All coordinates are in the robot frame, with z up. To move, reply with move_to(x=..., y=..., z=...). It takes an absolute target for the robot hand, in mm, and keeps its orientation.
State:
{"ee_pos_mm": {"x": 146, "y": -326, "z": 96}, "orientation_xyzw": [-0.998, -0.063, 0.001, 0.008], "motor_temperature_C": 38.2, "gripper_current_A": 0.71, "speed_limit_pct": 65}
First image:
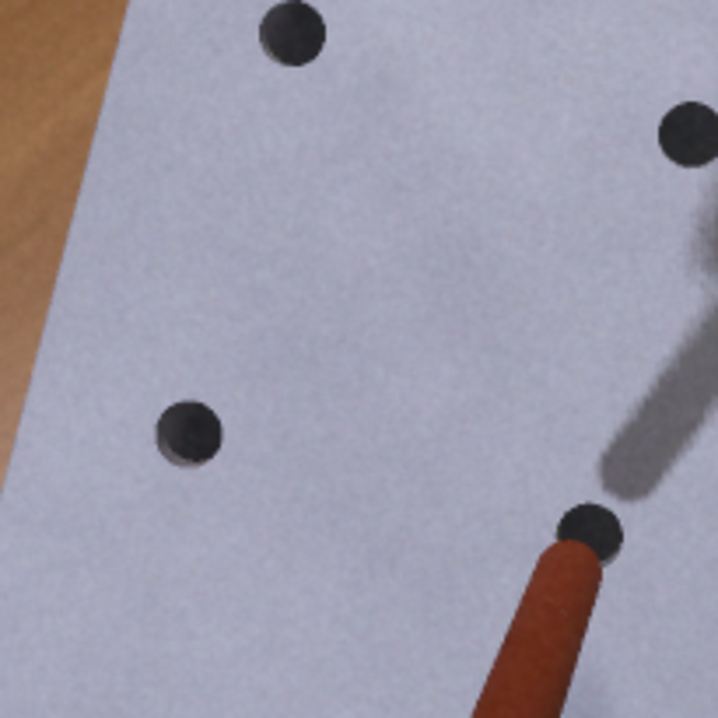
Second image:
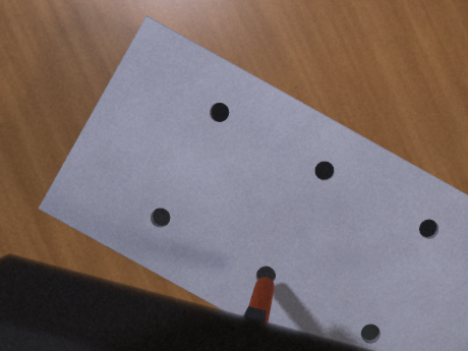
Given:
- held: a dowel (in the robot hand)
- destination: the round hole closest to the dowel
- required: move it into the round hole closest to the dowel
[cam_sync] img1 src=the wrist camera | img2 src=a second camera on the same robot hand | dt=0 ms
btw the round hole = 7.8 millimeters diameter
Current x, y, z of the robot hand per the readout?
{"x": 146, "y": -326, "z": 96}
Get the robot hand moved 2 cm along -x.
move_to(x=126, y=-326, z=96)
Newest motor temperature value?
38.2 C
